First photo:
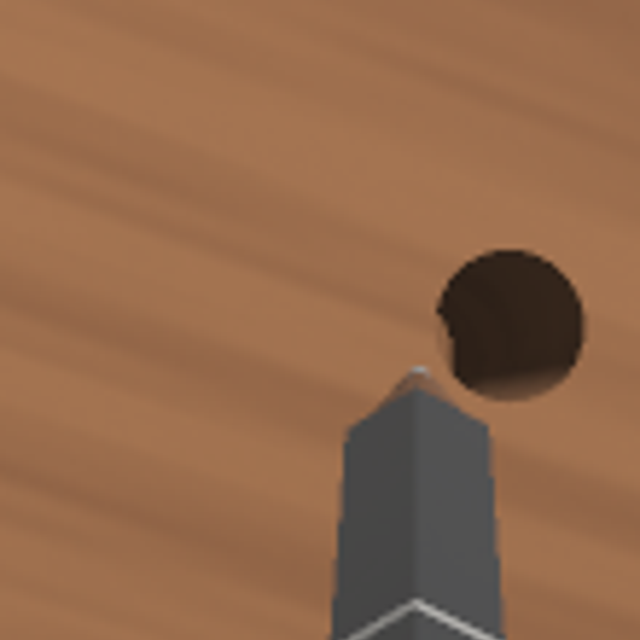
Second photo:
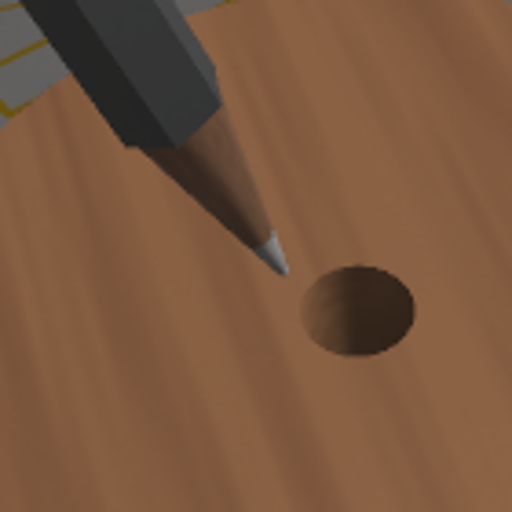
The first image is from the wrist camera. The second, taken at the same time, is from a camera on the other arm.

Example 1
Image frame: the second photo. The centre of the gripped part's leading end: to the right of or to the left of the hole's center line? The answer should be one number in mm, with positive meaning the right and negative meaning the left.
-6.3
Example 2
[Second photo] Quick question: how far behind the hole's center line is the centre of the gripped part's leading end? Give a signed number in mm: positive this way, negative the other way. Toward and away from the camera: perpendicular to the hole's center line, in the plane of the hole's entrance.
3.6
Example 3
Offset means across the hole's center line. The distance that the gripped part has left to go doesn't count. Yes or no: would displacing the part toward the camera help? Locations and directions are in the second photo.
Yes
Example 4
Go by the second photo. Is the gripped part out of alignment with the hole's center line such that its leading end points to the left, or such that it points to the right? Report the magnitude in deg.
Right, 20°
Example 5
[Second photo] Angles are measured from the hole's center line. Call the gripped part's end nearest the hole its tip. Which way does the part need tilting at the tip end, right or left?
Left
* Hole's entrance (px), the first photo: (510, 326)
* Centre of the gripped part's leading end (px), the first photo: (418, 372)
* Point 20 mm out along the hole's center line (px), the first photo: (581, 309)
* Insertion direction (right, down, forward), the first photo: [-0.19, 0.04, 0.98]
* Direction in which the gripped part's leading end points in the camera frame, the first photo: [0.00, -0.24, 0.97]
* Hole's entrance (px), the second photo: (357, 310)
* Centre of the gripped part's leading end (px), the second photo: (283, 272)
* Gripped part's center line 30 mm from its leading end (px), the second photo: (132, 50)
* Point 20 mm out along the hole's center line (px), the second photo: (351, 156)
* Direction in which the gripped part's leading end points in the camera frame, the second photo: [0.35, 0.62, 0.70]
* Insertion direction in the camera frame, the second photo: [0.02, 0.69, 0.73]
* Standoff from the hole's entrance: 1.6 mm
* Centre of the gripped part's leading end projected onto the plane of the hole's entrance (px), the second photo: (285, 283)
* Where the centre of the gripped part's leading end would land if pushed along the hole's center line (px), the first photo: (414, 373)
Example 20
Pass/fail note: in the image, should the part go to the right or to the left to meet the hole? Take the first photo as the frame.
To the right
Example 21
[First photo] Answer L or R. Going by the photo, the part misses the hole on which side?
L
